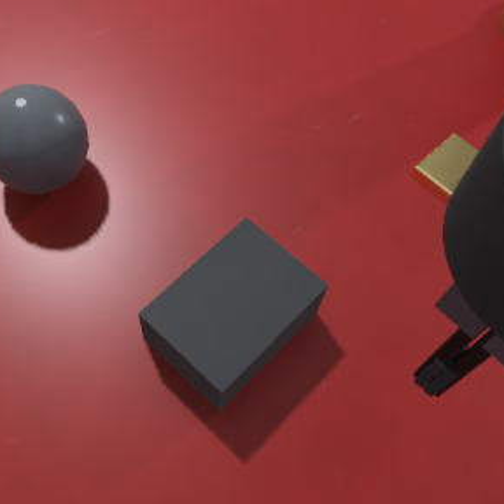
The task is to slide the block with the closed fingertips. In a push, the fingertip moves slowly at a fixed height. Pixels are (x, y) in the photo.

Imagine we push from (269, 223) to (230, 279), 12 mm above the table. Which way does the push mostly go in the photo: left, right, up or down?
down

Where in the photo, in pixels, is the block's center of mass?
(232, 312)

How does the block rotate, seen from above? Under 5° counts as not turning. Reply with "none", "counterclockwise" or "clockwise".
counterclockwise
